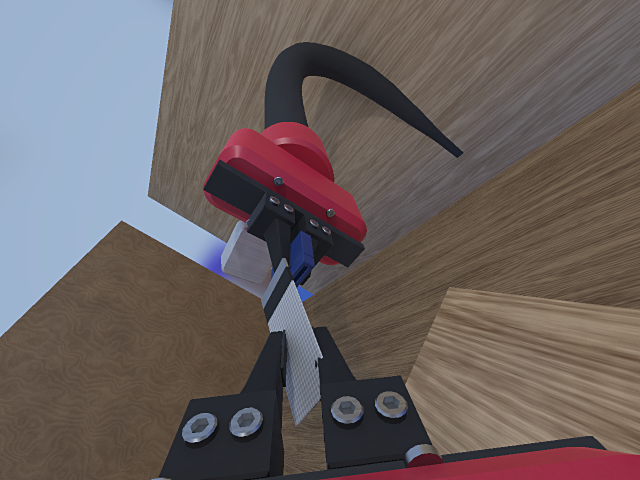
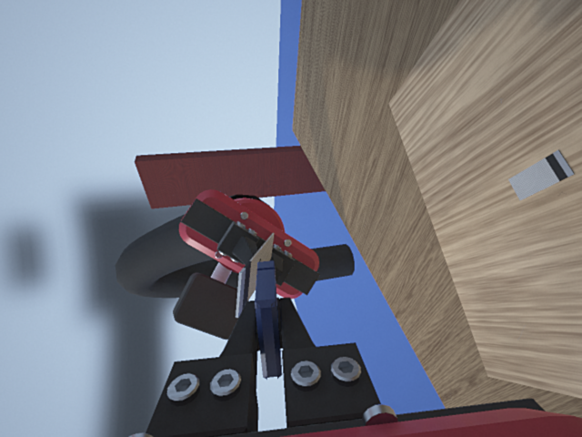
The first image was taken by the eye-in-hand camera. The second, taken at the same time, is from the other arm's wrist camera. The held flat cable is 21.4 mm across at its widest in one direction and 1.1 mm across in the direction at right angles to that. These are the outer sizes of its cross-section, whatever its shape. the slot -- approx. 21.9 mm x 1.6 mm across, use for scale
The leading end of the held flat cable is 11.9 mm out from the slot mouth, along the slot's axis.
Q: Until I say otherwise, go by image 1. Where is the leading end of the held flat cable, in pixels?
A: (272, 280)
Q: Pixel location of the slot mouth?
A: (291, 285)
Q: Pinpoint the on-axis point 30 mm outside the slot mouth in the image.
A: (292, 347)
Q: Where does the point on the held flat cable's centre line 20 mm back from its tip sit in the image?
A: (288, 329)
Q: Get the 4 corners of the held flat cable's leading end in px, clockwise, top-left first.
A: (282, 257), (285, 258), (263, 300), (260, 300)
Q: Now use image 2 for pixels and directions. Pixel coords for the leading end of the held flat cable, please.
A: (238, 295)
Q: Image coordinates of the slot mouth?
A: (268, 293)
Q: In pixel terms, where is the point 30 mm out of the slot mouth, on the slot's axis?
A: (268, 256)
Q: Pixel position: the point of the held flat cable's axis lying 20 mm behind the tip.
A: (256, 271)
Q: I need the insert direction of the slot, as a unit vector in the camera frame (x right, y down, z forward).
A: [0.08, 0.30, -0.95]
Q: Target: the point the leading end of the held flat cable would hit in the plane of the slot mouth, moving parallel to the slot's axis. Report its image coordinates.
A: (235, 314)
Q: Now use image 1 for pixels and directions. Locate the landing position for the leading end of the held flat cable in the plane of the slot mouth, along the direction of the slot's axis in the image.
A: (273, 259)
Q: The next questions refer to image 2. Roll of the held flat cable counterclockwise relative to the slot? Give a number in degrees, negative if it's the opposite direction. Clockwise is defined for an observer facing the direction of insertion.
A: 11
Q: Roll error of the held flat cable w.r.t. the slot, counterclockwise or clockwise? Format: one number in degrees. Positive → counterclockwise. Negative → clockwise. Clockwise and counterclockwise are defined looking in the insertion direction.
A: 11
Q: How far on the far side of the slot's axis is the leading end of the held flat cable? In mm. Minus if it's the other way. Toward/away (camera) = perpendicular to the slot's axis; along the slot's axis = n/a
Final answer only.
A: 9.4
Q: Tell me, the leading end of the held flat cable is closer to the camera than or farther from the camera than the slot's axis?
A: farther
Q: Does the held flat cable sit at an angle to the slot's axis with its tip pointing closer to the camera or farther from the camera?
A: farther
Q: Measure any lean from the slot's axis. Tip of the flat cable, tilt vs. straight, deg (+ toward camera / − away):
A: -3°
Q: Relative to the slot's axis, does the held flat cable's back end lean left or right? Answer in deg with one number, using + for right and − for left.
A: 18
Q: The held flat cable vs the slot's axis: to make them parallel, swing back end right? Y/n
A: no
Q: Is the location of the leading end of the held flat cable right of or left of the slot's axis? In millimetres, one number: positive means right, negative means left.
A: -11.1
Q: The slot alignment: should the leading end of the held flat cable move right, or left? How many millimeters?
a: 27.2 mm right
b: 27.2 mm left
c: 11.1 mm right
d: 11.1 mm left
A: c
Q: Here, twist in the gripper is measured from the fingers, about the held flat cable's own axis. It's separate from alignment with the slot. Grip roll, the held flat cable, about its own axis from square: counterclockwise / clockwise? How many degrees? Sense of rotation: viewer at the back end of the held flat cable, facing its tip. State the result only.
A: 29° clockwise
